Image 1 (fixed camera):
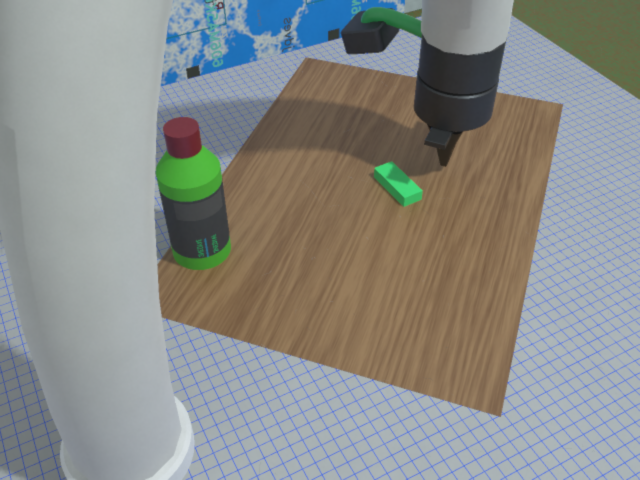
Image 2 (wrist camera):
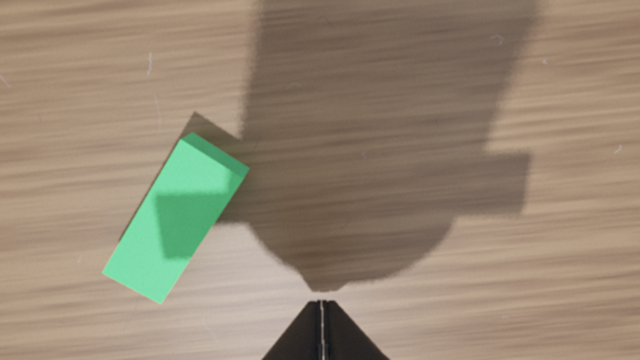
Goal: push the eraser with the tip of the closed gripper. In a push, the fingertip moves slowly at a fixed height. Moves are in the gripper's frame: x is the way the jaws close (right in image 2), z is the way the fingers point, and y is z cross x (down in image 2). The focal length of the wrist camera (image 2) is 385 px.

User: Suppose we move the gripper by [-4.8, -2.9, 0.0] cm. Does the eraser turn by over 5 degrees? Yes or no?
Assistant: Yes
